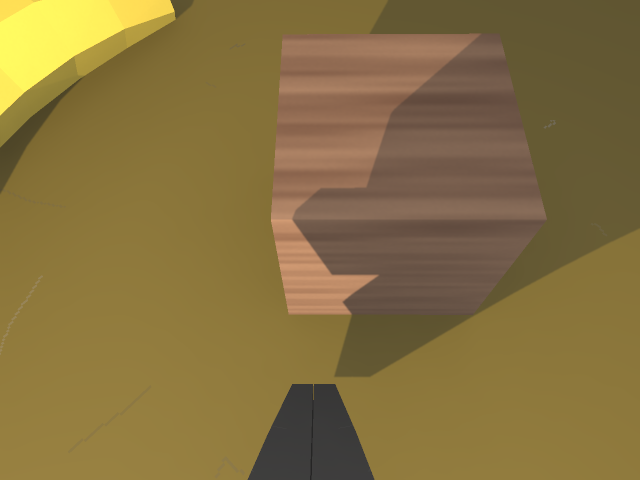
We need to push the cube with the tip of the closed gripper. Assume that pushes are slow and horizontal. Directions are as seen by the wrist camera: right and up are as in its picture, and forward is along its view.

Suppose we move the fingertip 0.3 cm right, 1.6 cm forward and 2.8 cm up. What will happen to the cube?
It slides, and turns clockwise by about 10° (seen from above).

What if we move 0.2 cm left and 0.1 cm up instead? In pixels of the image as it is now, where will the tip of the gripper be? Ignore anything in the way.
(305, 408)
